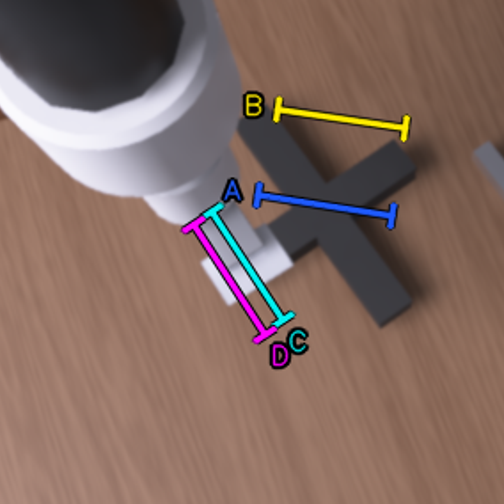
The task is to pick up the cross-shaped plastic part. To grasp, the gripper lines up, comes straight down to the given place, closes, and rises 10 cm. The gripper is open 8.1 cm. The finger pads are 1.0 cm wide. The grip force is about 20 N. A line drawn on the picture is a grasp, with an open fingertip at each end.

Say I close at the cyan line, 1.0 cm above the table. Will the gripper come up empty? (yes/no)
no
